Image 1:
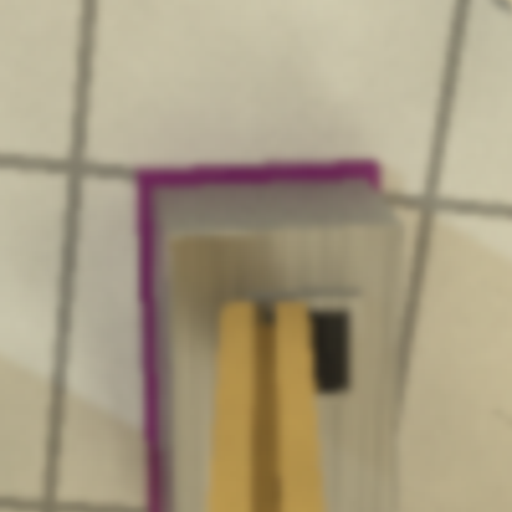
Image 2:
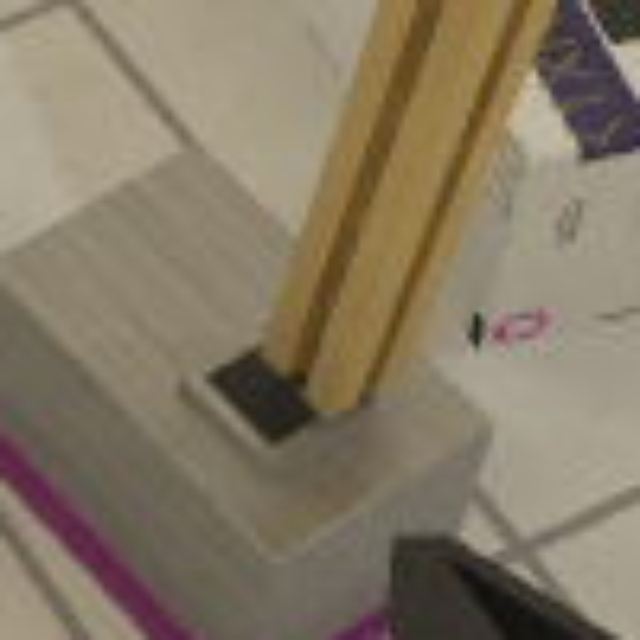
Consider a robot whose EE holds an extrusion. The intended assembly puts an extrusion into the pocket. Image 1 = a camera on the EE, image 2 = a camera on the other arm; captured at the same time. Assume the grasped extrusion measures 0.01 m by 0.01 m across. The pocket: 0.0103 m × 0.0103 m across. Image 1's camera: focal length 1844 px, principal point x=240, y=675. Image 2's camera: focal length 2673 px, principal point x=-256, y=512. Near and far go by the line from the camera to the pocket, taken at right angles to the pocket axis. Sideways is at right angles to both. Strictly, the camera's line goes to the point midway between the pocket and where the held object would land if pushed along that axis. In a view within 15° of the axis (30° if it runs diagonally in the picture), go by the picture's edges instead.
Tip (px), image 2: x=330, y=366
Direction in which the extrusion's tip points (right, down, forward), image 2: [-0.07, 0.61, 0.79]
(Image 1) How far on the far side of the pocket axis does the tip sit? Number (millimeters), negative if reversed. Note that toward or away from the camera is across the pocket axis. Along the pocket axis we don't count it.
-3.6
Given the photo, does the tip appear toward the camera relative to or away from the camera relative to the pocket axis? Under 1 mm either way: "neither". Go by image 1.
Toward
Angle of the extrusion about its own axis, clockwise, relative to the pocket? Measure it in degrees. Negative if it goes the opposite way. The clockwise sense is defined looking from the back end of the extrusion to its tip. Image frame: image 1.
0
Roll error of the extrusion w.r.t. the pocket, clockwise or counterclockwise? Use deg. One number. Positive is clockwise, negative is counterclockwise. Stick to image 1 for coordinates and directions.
0
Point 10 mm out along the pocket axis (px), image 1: x=320, y=378
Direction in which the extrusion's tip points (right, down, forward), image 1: [0.01, -0.44, 0.90]
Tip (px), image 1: x=264, y=344
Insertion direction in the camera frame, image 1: [-0.11, -0.45, 0.89]
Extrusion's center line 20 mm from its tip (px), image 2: x=383, y=226
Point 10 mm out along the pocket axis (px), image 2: x=290, y=324
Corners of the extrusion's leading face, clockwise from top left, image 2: x=259, y=353, x=334, y=314, x=402, y=379, x=327, y=421
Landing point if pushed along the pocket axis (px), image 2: x=329, y=371
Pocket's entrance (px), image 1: x=308, y=353
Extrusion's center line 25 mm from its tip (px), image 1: x=265, y=409
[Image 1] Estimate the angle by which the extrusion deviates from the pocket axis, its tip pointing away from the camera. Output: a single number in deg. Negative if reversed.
4
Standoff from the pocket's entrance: 0.8 mm
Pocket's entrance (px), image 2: x=277, y=387
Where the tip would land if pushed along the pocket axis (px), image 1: x=263, y=342
